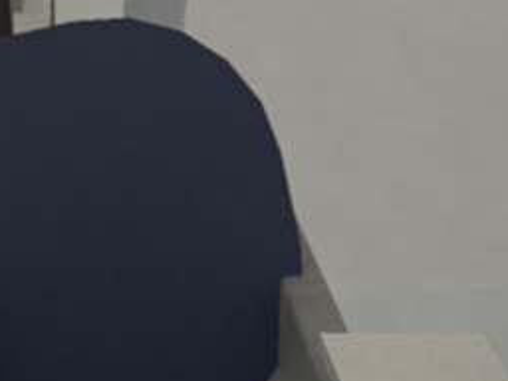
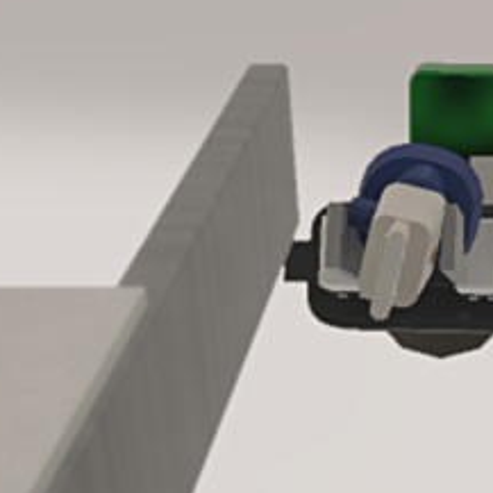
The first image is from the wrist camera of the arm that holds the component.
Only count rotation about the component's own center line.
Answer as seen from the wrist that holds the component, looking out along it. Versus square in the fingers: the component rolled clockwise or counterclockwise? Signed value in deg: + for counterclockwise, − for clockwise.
13

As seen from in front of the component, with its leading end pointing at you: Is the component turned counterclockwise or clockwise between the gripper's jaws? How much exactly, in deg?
13° clockwise

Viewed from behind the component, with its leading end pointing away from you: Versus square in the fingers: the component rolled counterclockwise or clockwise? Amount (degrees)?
13° counterclockwise
